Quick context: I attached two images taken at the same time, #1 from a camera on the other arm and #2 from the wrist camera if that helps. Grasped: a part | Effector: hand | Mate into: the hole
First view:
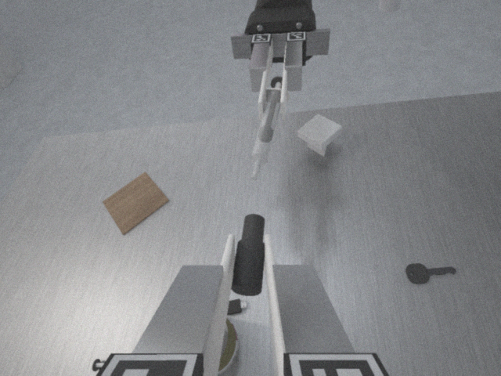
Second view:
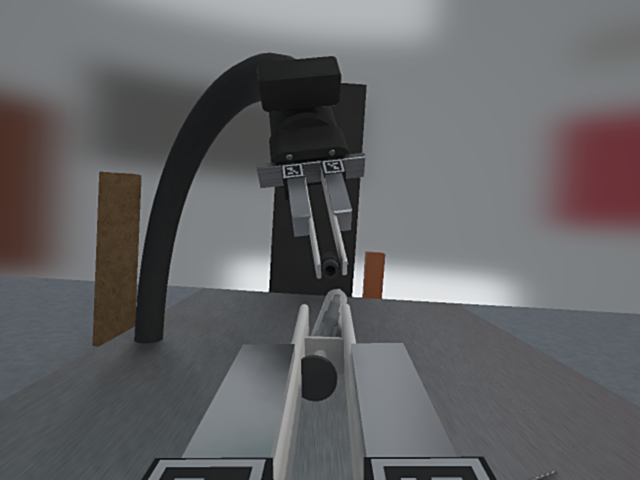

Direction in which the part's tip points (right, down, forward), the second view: [0.11, -0.11, 0.99]
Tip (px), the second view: x=338, y=292
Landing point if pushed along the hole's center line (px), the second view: x=337, y=279
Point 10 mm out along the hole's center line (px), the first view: x=256, y=203
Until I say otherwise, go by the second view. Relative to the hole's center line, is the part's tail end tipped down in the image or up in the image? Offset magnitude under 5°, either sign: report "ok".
ok
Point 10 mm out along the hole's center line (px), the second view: x=330, y=274
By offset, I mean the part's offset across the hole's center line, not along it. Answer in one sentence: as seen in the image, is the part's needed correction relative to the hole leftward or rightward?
Its needed correction is leftward.
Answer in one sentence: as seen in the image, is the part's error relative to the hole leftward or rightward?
Its error is rightward.
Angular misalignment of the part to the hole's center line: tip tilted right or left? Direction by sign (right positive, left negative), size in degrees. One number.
5.3
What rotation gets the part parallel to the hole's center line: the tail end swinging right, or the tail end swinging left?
Right
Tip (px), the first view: x=254, y=178
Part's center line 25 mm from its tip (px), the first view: x=262, y=148
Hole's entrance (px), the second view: x=330, y=270
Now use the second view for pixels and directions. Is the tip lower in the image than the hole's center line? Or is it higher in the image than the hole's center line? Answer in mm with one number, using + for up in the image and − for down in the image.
-5.2
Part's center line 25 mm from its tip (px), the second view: x=334, y=305
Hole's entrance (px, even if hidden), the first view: x=254, y=219
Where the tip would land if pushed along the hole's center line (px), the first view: x=247, y=225
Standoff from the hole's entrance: 31.0 mm
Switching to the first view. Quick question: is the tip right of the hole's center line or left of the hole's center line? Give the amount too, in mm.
3.0 mm left
